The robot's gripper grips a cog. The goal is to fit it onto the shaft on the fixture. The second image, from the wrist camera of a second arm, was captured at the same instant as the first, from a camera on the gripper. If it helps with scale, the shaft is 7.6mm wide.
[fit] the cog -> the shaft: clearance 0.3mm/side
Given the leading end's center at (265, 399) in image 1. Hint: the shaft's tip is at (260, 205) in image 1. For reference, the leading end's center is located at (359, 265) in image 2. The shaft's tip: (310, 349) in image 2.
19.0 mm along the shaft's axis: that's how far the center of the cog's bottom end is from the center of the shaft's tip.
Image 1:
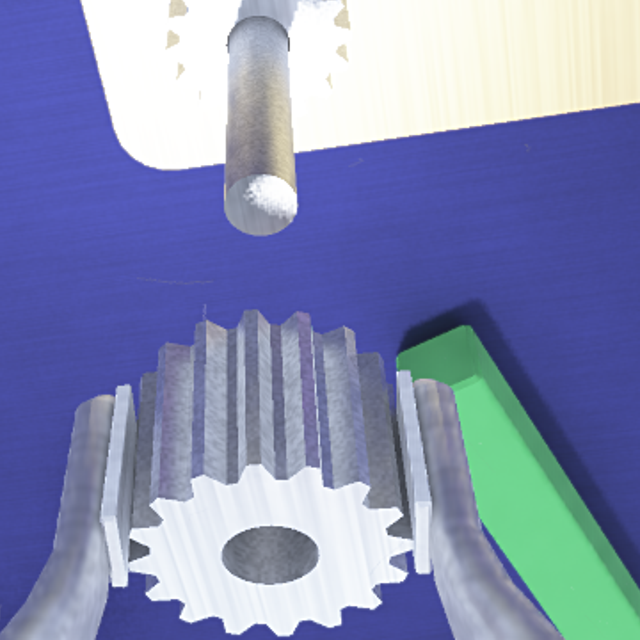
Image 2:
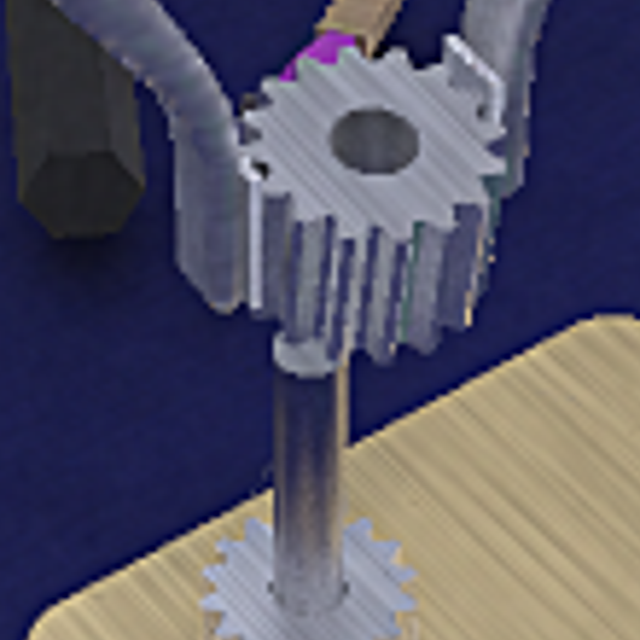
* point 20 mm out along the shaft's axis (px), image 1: (262, 329)
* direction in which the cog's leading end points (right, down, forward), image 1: [0.00, -0.60, 0.80]
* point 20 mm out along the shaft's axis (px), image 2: (311, 199)
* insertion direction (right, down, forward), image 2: [-0.01, 0.68, 0.73]
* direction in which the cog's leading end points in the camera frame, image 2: [-0.08, 0.60, 0.80]
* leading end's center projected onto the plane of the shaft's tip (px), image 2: (355, 407)
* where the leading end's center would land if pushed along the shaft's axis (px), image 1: (263, 277)

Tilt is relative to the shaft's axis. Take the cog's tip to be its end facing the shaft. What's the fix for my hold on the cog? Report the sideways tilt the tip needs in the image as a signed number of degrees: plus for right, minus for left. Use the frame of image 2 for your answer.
4°

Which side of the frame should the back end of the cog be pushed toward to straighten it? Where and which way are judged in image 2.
Left

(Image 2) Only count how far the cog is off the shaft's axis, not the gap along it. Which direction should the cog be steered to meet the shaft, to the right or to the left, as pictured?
It should be steered to the left.

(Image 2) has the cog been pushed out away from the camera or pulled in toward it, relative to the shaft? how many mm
pulled in toward the camera, 8.0 mm

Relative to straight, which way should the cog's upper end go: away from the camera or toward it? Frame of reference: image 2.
Its upper end should go away from the camera.

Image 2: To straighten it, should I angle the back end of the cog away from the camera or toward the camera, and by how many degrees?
Away from the camera, 6 degrees
